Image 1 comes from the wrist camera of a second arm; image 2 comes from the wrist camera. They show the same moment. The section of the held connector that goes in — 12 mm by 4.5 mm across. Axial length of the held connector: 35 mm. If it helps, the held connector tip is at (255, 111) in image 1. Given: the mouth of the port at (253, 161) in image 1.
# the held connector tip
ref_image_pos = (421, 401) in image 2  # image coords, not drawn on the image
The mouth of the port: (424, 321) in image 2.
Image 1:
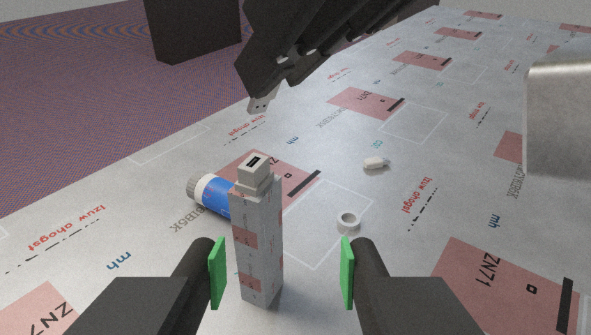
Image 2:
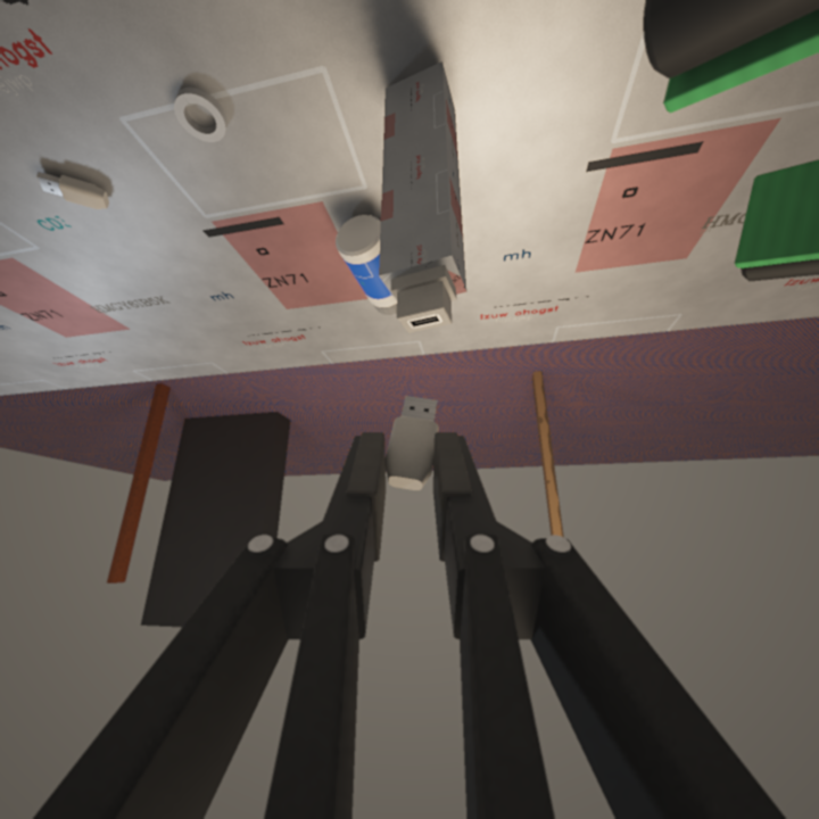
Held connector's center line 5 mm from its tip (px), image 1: (258, 105)
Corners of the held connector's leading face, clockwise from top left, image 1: (245, 110), (261, 107), (265, 112), (250, 115)
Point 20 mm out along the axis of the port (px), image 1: (251, 135)
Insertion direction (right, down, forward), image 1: [-0.01, 0.81, 0.59]
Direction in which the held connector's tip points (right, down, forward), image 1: [-0.35, 0.67, 0.66]
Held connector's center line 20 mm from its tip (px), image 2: (412, 444)
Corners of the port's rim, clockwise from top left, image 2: (409, 321), (436, 315), (440, 321), (413, 327)
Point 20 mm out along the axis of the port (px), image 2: (425, 363)
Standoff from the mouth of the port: 37.9 mm
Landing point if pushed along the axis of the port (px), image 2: (420, 316)
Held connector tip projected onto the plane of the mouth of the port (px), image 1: (259, 163)

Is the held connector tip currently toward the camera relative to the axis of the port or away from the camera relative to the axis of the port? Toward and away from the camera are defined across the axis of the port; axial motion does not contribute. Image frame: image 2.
Toward

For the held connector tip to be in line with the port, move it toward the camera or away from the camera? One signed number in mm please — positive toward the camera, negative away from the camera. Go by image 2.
-3.8

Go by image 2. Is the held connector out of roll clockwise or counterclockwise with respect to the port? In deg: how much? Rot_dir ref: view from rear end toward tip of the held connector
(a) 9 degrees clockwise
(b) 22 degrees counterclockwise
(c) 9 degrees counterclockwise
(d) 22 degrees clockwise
d

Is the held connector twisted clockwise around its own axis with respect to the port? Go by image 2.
Yes

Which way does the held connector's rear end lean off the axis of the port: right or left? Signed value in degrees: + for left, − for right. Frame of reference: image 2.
9

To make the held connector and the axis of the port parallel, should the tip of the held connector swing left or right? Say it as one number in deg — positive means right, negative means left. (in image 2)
-9

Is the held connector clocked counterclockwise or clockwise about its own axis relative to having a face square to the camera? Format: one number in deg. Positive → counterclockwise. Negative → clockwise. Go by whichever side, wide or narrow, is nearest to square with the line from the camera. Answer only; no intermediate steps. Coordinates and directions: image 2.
4

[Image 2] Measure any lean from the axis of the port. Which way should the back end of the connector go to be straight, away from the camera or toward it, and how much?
Away from the camera, 20 degrees.

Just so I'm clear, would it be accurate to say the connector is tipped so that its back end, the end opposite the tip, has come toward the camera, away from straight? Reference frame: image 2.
Yes

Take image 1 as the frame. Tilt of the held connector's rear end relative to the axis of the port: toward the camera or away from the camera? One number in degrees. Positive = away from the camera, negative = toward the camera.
-11

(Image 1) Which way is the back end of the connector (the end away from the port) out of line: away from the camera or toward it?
Toward it
